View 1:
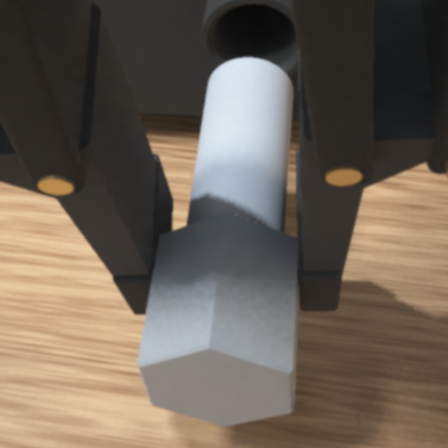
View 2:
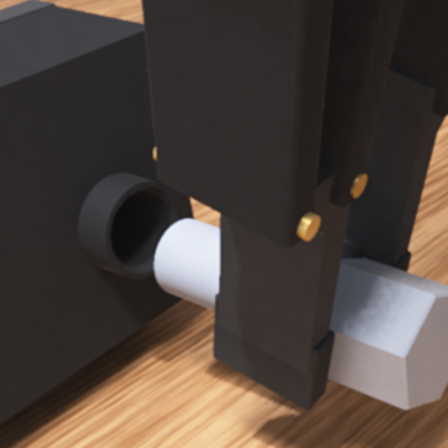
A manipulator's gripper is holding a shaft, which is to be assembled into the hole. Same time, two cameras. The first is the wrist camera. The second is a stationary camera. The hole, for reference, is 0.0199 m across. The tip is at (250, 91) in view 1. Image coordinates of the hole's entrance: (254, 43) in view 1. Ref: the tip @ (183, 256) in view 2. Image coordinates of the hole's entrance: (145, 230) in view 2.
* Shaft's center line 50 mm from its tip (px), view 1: (230, 272)
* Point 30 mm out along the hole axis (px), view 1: (244, 133)
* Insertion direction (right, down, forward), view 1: [0.10, -0.77, 0.63]
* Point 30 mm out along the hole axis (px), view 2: (235, 261)
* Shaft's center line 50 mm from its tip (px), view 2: (345, 316)
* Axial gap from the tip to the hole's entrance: 12.2 mm
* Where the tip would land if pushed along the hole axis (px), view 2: (148, 244)
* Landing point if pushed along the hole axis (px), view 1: (254, 56)
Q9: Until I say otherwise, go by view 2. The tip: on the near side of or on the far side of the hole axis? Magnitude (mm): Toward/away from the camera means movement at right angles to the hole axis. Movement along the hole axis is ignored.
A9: Far side, 2.5 mm
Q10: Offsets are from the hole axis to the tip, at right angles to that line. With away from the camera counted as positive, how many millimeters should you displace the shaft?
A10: -2.5 mm
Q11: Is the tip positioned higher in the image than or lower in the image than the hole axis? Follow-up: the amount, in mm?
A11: Lower, 3.1 mm
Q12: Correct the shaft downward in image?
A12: No
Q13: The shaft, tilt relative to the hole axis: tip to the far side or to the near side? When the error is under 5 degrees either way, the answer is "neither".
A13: neither
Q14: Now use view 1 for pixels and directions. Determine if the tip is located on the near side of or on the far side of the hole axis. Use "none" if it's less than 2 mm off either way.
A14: Far side
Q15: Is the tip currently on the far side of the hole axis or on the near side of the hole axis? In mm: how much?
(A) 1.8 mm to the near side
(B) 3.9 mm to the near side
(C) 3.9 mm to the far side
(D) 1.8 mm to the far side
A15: C
